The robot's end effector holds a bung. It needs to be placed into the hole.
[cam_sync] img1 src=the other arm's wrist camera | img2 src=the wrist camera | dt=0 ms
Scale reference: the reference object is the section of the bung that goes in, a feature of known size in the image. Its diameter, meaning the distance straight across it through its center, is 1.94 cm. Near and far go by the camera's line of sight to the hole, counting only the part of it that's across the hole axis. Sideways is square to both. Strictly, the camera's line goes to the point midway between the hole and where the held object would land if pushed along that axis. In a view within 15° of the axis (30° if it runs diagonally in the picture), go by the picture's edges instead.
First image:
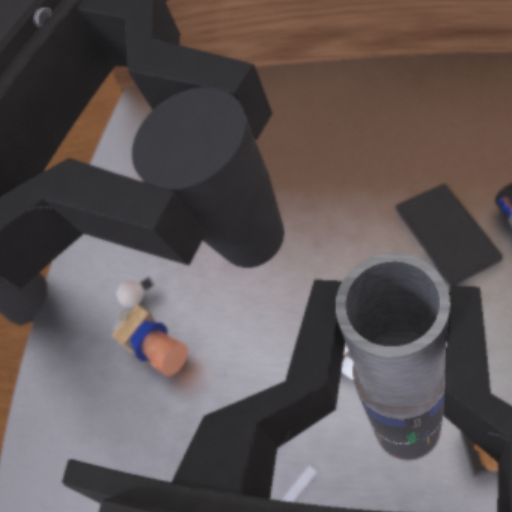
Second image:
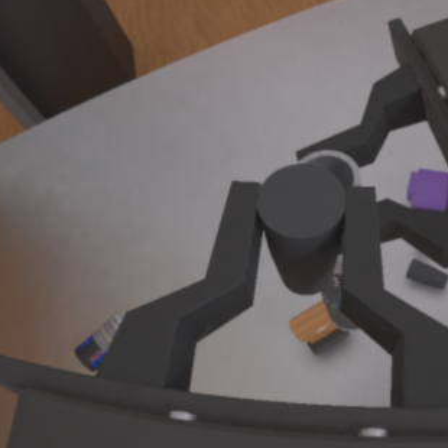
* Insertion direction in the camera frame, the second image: [0.18, 0.58, 0.79]
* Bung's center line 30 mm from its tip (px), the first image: (204, 164)
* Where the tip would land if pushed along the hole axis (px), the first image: (255, 245)
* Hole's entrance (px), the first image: (392, 302)
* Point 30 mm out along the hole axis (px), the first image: (382, 222)
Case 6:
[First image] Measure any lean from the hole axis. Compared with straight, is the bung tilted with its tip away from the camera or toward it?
It's tilted with its tip away from the camera.
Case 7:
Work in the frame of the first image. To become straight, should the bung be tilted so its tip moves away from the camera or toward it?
It should be tilted so its tip moves toward the camera.
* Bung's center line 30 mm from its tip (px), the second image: (302, 219)
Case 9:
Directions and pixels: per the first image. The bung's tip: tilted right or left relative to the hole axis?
Right
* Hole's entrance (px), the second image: (324, 179)
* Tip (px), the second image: (306, 271)
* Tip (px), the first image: (251, 236)
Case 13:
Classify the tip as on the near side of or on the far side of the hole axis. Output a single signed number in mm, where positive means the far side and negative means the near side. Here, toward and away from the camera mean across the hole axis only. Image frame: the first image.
25
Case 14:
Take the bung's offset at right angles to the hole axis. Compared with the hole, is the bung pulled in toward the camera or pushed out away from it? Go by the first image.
Pushed out
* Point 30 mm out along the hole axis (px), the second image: (311, 121)
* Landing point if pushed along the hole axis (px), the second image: (308, 276)
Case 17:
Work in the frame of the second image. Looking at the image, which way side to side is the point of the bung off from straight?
Left
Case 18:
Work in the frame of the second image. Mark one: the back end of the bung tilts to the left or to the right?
right
